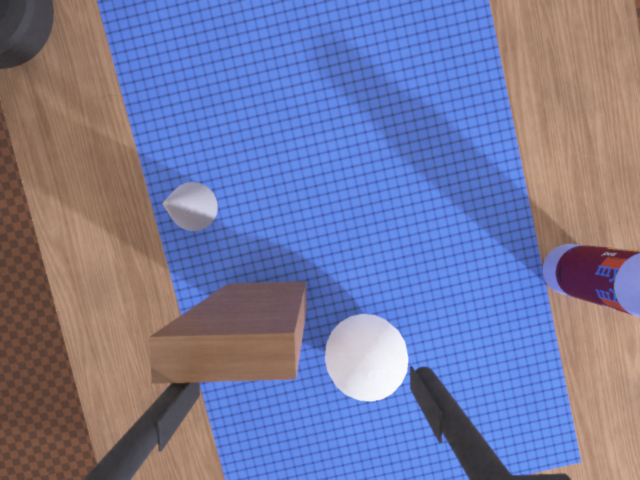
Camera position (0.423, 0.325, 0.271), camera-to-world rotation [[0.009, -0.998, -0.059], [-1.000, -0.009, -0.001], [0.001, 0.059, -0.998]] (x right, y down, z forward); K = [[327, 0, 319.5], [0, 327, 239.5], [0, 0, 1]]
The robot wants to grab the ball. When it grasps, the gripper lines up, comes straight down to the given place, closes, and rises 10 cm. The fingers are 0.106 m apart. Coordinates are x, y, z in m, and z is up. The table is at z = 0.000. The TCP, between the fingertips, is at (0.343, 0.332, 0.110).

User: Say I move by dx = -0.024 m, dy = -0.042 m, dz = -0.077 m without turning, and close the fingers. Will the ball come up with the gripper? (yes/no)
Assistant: yes
